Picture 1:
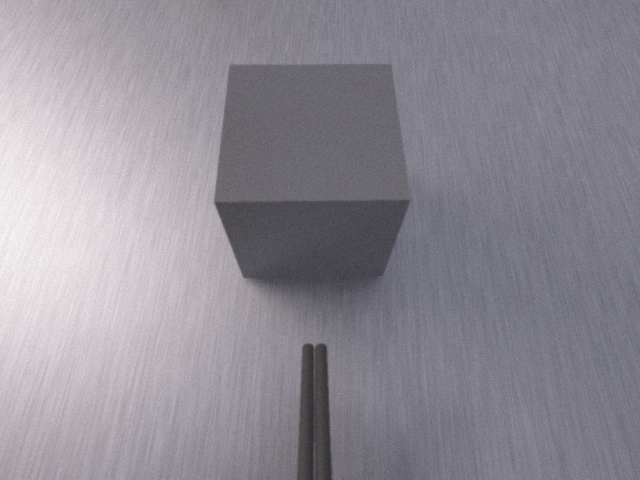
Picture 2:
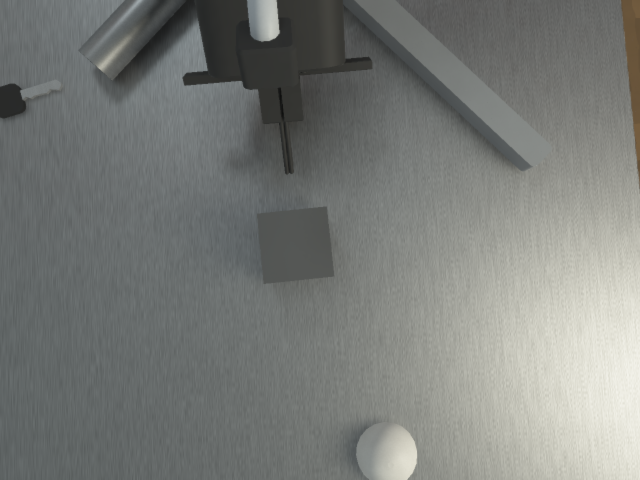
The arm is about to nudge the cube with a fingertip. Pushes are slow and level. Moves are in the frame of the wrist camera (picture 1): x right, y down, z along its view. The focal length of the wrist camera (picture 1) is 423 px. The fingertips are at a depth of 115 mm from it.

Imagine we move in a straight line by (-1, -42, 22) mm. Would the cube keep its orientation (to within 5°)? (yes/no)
yes
